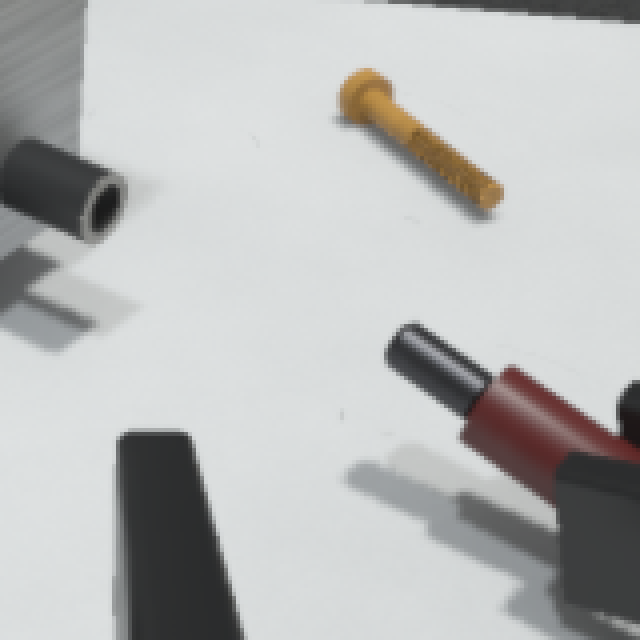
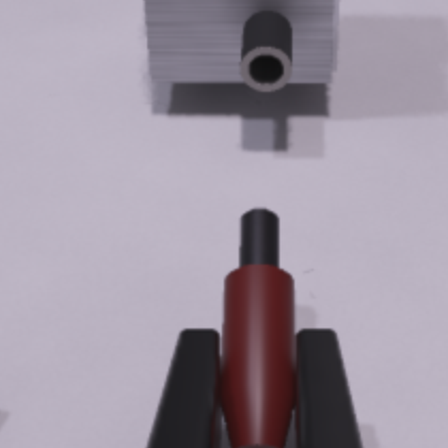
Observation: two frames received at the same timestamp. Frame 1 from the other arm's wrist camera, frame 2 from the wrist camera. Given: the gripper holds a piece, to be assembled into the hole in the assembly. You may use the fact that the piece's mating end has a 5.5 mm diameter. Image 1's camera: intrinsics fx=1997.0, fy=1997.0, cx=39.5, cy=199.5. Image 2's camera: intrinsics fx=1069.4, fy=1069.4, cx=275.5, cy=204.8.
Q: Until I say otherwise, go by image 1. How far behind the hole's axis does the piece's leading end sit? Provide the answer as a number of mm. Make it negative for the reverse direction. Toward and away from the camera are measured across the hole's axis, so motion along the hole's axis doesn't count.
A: 0.3
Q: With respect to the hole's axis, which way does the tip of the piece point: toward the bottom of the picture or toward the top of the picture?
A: Up
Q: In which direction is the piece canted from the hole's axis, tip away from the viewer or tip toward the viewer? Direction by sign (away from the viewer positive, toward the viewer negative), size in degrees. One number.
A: -10
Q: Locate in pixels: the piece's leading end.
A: (395,339)
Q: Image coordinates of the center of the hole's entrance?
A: (104,209)
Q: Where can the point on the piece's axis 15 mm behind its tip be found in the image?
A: (519,425)
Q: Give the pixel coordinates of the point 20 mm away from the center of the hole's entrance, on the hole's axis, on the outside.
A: (256,274)
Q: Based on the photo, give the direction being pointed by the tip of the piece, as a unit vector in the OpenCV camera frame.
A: [-0.76, -0.55, 0.35]
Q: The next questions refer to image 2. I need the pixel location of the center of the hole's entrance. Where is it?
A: (266,69)
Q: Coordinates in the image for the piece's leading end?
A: (260,215)
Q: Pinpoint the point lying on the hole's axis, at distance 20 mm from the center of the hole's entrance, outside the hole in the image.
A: (263,140)
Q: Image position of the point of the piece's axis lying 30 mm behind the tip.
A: (257,415)
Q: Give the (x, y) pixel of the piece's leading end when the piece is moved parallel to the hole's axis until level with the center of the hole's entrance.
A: (265,72)
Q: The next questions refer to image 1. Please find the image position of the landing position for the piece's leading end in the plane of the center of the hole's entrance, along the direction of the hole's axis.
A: (104,213)
